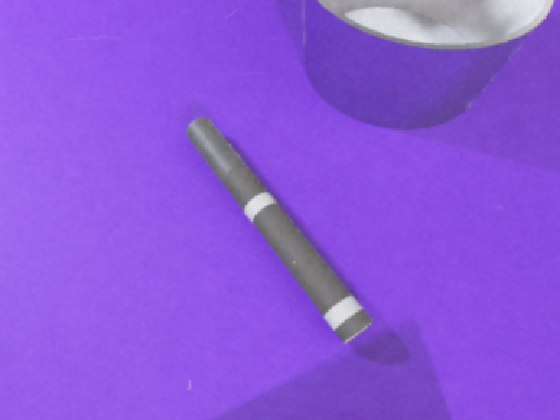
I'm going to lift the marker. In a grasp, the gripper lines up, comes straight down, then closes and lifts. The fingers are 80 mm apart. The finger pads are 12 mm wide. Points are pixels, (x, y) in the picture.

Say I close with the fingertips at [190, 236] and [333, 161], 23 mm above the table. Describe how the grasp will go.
The fingers miss it, and close on air.
